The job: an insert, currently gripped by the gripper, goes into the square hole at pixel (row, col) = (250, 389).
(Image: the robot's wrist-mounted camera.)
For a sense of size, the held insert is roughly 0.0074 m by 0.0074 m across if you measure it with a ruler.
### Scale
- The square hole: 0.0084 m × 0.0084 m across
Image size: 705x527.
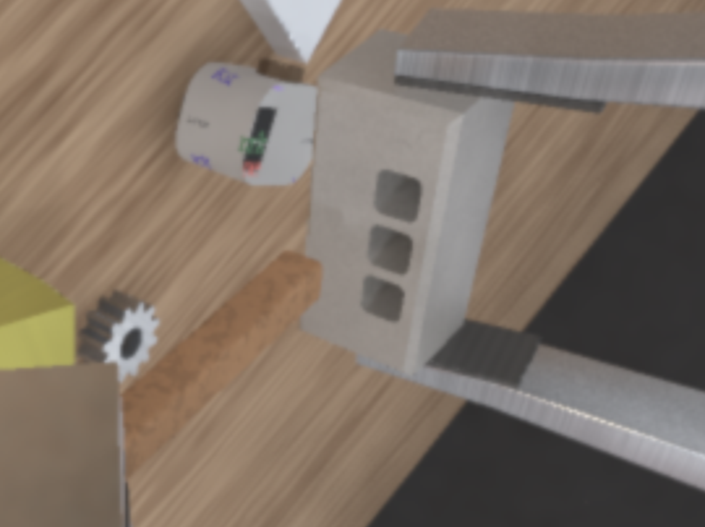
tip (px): (300,275)
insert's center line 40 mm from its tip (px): (145,417)
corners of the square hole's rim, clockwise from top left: (371,222), (414,236), (407,277), (365,262)
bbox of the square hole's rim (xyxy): [365, 222, 414, 277]
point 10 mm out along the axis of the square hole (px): (358,278)
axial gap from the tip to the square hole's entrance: 28.1 mm
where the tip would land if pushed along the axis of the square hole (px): (397,190)
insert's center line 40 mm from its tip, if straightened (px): (138,419)
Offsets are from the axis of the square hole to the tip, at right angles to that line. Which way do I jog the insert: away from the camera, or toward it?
away
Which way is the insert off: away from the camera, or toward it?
toward
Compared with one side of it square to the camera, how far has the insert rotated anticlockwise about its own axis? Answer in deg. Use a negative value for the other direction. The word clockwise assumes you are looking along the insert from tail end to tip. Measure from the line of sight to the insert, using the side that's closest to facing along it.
34
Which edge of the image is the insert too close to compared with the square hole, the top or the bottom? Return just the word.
top
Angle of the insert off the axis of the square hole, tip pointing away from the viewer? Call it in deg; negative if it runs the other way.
2
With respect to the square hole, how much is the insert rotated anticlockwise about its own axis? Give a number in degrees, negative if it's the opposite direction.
-1
